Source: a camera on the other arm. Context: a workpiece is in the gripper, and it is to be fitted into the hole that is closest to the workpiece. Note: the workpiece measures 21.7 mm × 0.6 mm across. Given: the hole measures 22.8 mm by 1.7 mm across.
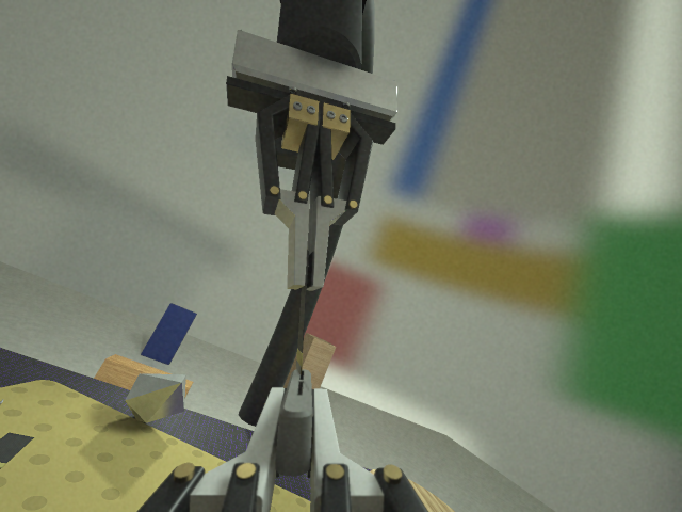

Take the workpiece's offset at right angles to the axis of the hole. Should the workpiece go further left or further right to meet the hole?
right
